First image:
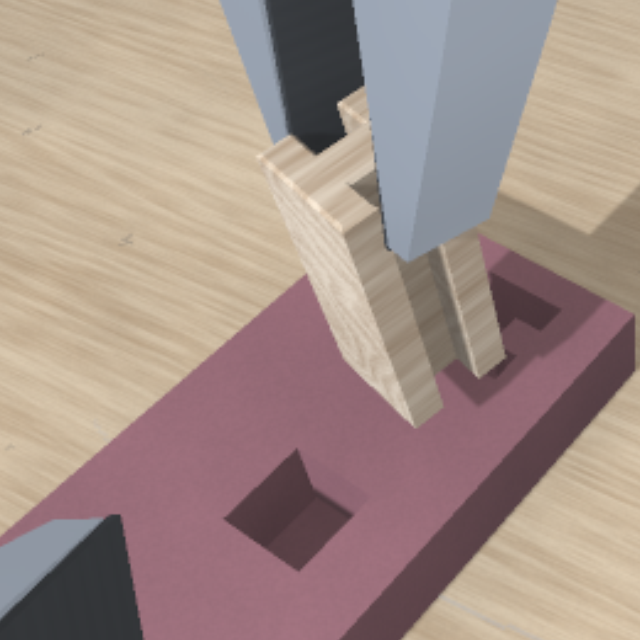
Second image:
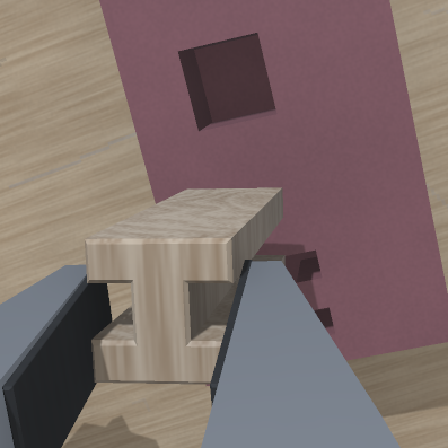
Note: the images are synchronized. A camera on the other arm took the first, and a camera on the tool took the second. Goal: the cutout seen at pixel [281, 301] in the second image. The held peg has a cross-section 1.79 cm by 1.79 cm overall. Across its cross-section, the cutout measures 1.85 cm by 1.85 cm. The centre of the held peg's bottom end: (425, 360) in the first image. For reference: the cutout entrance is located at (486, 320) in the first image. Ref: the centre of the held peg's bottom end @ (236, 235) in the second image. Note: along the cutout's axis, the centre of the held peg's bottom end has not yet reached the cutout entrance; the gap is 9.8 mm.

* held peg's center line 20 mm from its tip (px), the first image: (399, 282)
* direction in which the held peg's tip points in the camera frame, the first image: [0.05, 0.55, 0.84]
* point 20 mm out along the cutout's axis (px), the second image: (271, 344)
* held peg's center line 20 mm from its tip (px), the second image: (211, 261)
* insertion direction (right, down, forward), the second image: [0.06, -0.21, 0.98]
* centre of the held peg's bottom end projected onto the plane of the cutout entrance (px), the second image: (244, 221)
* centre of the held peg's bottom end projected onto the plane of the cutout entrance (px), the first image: (433, 398)
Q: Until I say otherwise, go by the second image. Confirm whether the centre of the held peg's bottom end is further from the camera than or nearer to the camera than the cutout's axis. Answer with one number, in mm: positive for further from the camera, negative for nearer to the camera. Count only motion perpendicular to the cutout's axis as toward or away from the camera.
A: -13.2
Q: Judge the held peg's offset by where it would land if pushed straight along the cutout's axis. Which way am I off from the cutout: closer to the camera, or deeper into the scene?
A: Closer to the camera.
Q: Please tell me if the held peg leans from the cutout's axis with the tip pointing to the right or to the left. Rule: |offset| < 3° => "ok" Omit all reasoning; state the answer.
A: right
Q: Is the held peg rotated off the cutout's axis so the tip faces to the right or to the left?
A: right
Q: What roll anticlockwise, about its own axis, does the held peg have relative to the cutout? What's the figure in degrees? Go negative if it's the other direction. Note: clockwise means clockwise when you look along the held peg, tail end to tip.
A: -11
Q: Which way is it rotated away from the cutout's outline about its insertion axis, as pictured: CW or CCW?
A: CW
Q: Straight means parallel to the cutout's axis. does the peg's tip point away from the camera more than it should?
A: yes
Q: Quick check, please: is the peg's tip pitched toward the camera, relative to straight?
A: No
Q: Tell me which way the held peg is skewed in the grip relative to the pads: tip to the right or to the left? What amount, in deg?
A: right, 3°
